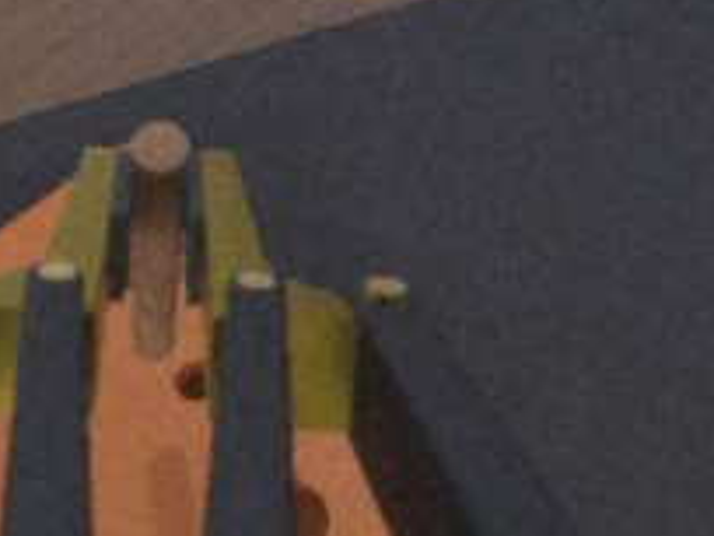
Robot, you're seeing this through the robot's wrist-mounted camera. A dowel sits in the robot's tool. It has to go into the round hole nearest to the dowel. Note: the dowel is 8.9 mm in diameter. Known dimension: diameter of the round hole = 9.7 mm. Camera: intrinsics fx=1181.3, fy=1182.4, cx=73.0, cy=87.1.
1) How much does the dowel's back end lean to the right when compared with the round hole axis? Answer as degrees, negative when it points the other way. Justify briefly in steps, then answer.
Tip at (153, 340)
50 mm back along its center line: (157, 230)
If it were straight, that would be at (60, 228)
The difference has a component of 92.1 px to the right
At about 5.49 px/mm, that's 92.1 / 5.49 = 16.8 mm
Its back end leans asin(16.8 / 50) = 20° that way, so its tip points to the left
Answer: 20
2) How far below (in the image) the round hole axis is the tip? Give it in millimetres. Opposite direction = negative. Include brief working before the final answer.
Tip at (153, 340), round hole at (194, 379)
Gap along the axis ≈ 27.6 mm
Pushed straight in, it lands at (193, 389)
Its miss has a component of 9.4 px toward the bottom of the picture
Scale that way ≈ 4.25 px/mm
Offset = 9.4 / 4.25 = 2.2 mm
Answer: 2.2
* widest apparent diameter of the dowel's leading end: 43 px
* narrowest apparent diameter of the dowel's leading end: 40 px
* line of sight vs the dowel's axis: 22°
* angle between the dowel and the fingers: 49°
